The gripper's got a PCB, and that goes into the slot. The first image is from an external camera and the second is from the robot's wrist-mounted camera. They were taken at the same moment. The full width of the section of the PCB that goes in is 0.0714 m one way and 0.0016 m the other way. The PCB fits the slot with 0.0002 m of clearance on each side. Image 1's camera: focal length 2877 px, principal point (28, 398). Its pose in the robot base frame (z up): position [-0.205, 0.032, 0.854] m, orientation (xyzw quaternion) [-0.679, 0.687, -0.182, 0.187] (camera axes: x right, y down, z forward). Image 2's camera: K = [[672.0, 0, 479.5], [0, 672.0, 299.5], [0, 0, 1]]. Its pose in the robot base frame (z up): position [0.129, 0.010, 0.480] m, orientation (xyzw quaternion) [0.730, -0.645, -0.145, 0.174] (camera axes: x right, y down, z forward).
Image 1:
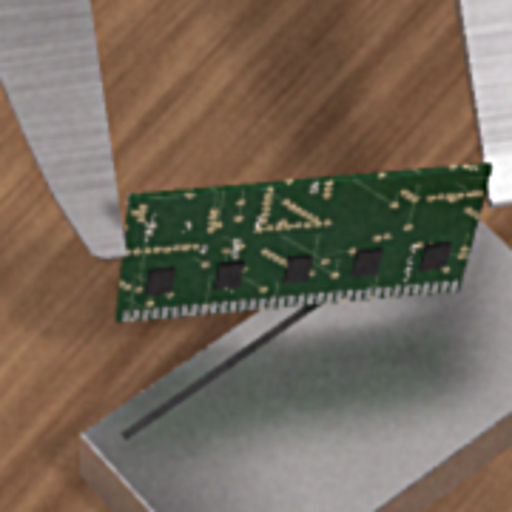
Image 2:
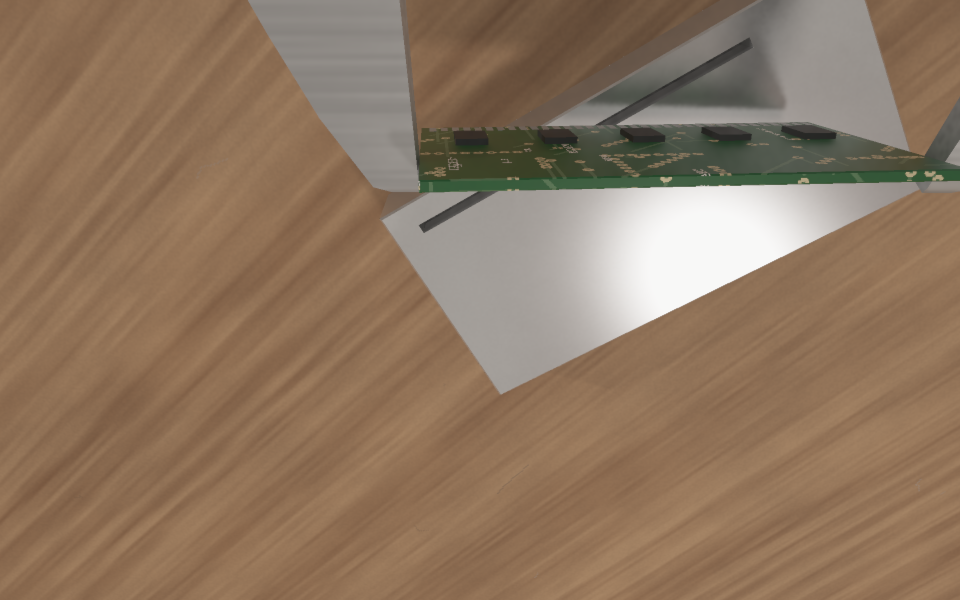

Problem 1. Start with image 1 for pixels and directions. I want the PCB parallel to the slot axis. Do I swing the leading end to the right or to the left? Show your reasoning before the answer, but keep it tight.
Leading end at (287, 304)
30 mm back along its center line: (305, 215)
If it were straight, that would be at (298, 222)
The difference has a component of 6.1 px to the right
At about 5.15 px/mm, that's 6.1 / 5.15 = 1.2 mm
Its back end leans asin(1.2 / 30) = 2° that way, so its leading end points to the left
Answer: right
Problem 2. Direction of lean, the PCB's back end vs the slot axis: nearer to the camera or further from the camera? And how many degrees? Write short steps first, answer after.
If it were straight, the PCB would be seen about 32° from end-on
It's seen about 36° from end-on
Its back end leans 36 - 32 = 4° further from the camera, so its leading end points nearer to the camera
Answer: 4° further
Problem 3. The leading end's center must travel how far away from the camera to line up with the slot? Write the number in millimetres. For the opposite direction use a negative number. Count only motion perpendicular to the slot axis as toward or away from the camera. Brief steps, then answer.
Image 1: leading end at (287, 304), slot at (259, 342)
Image 2: leading end at (617, 129), slot at (576, 141)
Let g be the gap along the axis, d the offset away from image 1's camera, and s the offset to the right in image 1
s ≈ 4.8 mm
In image 1 it looks 8.4 mm out along the axis: 0.52 g + 0.85 d - 0.01 s = 8.4
In image 2 it looks 2.3 mm out along the axis: 0.27 g - 0.61 d + 0.75 s = 2.3
Solving: g = 7.4 mm, d = 5.4 mm
Answer: -5.4
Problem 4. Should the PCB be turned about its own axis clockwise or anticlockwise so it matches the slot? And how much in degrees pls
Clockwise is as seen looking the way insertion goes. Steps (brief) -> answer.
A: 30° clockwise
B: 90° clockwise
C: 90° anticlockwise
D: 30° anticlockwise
Across its leading end, its midline runs from (122, 319) to (451, 289)
Matched to the slot, that would run from (158, 387) to (411, 224)
So it's rolled about 30° clockwise
Answer: D
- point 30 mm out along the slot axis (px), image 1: (268, 263)
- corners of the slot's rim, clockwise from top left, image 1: (123, 430), (383, 251), (389, 257), (130, 437)
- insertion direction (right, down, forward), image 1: [0.01, 0.50, 0.86]
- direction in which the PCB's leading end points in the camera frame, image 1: [-0.04, 0.55, 0.83]
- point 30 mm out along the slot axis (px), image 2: (604, 185)
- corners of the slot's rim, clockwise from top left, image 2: (422, 222), (744, 40), (748, 50), (428, 230)
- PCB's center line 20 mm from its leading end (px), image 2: (650, 149)
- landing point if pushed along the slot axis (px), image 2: (609, 121)
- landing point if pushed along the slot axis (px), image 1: (285, 323)
